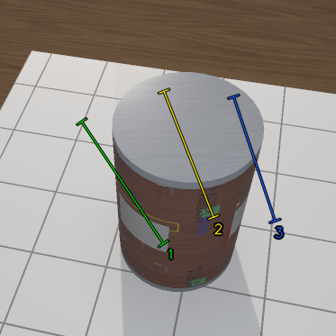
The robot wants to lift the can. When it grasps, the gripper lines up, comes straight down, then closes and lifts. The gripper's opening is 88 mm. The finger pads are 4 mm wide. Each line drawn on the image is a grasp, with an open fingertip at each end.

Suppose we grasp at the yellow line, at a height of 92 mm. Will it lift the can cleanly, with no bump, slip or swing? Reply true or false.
true
